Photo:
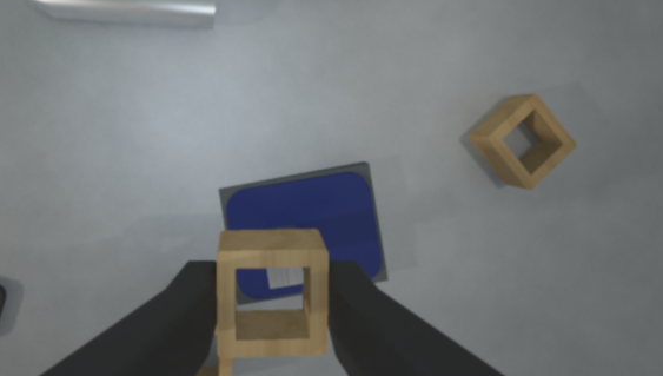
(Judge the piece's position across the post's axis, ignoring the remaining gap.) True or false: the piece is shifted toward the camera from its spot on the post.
True

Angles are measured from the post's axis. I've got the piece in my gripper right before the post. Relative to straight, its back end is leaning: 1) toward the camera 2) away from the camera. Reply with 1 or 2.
2

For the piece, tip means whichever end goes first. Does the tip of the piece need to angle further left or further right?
Further right

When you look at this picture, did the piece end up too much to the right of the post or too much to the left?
left

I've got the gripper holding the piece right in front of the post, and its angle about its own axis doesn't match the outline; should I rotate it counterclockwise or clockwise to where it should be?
Rotate it 9° counterclockwise.
